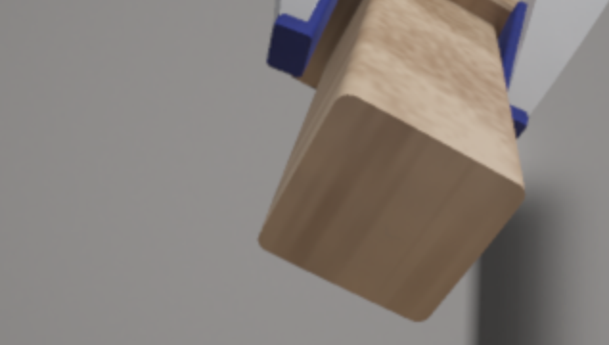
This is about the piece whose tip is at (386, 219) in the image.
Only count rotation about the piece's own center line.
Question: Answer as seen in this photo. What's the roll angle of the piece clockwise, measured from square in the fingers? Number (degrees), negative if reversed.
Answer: 8.0
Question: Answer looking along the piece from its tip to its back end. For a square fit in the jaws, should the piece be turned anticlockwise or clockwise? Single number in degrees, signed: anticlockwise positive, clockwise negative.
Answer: 8.0
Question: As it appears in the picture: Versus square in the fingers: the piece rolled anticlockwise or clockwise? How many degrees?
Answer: 8.0° clockwise
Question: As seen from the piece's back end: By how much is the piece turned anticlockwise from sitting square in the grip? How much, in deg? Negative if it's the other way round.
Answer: 8.0
